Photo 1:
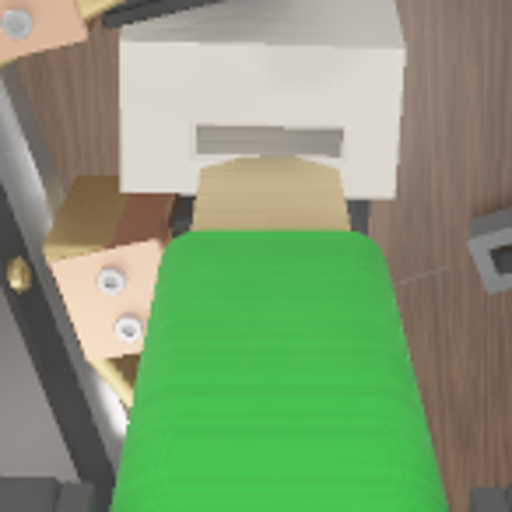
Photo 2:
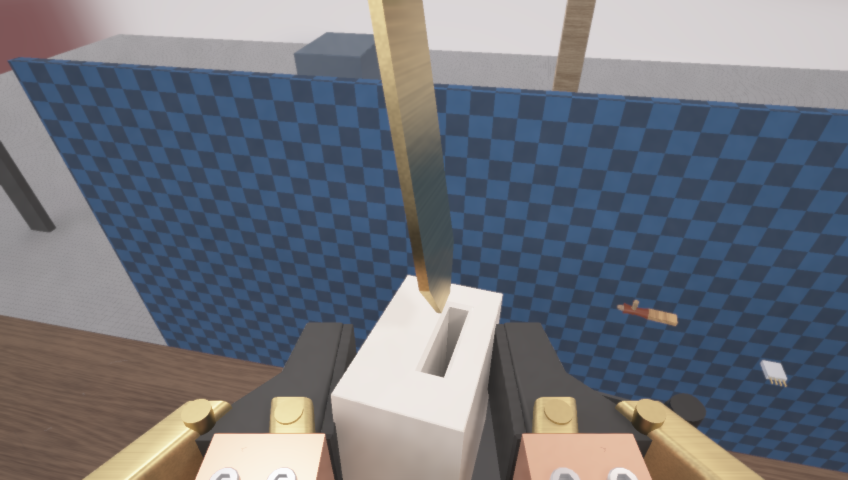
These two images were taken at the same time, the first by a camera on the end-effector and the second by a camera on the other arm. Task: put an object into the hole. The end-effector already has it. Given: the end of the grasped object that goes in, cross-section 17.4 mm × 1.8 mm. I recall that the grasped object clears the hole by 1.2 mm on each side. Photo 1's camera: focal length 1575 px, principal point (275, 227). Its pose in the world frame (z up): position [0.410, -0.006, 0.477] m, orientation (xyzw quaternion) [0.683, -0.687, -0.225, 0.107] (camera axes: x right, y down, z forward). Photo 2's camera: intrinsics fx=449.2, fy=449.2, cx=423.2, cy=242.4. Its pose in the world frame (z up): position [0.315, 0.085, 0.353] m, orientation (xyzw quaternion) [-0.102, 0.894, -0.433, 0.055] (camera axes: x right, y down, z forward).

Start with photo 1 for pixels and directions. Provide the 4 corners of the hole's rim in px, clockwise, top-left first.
(195, 127), (343, 130), (342, 159), (195, 156)
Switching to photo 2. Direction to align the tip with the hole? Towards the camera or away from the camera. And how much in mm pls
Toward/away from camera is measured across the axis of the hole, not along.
0.1 mm towards
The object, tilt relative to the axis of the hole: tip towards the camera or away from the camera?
towards
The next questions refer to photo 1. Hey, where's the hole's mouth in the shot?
(269, 143)
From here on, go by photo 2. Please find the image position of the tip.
(443, 302)
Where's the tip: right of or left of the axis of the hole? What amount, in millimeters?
1.0 mm left
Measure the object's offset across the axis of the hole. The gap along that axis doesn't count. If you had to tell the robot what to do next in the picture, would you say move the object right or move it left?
I'd say move it right.
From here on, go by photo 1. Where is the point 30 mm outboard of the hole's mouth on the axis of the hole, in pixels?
(270, 247)
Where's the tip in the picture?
(269, 159)
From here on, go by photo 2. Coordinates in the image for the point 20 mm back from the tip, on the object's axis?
(428, 200)
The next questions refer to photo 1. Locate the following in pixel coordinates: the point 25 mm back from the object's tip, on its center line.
(270, 213)
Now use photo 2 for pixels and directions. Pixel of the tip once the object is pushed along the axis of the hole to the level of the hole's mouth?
(441, 334)
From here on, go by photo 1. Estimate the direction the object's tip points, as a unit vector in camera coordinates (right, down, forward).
[-0.01, -0.29, 0.96]
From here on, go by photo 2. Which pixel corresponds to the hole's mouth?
(447, 335)
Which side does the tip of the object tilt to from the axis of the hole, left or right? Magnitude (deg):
10° right
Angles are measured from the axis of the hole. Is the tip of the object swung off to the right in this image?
Yes.
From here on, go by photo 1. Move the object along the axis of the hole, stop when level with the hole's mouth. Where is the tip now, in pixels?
(268, 136)
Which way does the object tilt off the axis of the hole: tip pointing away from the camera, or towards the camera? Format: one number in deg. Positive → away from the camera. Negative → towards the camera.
10
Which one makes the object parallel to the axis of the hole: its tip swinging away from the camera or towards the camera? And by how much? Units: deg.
10° towards
